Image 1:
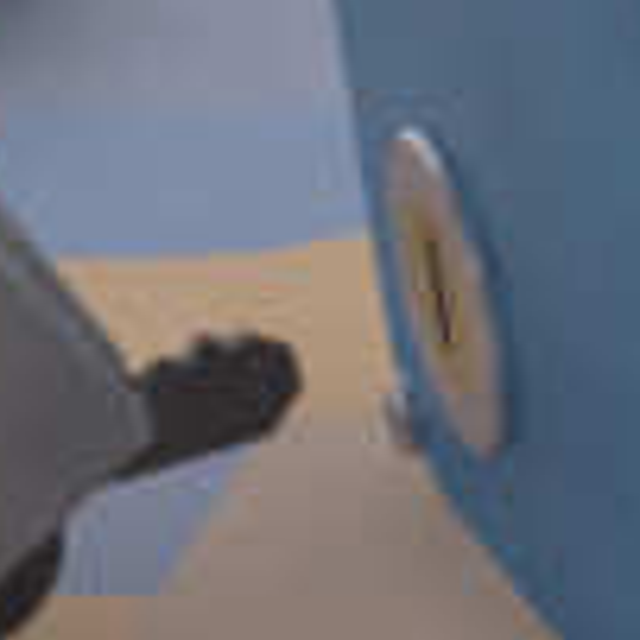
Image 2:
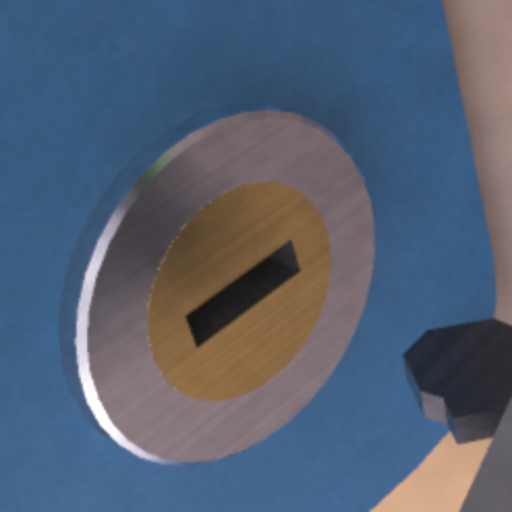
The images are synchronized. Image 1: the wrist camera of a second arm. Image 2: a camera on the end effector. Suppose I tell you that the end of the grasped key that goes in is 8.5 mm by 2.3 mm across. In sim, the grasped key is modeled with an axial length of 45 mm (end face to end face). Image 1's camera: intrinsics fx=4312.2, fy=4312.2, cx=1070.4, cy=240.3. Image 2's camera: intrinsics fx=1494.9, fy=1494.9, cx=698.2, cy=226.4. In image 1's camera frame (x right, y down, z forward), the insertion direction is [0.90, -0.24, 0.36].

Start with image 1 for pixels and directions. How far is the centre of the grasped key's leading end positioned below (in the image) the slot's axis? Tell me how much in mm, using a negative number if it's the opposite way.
2.2

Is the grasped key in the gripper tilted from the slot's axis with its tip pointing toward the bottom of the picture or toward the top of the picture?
up

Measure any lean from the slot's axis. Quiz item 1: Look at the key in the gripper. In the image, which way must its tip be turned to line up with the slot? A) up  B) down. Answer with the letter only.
B

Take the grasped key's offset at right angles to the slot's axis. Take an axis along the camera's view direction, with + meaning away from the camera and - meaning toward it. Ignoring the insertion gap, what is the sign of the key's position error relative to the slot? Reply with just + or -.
+

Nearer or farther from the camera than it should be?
farther

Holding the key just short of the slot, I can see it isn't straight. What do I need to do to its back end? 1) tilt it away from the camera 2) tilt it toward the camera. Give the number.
2

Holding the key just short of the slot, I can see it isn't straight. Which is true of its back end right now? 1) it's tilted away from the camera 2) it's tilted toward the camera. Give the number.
1
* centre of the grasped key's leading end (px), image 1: [297, 364]
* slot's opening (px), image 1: [440, 295]
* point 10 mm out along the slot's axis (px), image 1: [301, 330]
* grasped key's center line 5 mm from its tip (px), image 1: [227, 385]
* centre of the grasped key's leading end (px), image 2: [417, 355]
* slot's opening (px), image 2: [244, 292]
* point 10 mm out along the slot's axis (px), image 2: [358, 343]
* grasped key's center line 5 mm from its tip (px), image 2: [481, 382]
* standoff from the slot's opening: 9.8 mm
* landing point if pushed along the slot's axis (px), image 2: [308, 307]
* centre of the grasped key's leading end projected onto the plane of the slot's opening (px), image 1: [430, 330]

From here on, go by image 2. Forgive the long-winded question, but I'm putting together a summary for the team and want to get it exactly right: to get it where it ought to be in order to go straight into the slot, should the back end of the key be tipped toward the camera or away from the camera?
Toward

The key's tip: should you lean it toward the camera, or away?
away

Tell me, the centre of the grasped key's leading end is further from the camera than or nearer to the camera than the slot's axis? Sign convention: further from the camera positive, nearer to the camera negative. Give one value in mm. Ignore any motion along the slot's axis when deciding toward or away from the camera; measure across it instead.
6.0

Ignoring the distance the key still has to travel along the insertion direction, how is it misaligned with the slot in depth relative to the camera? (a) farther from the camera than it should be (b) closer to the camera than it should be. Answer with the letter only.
a
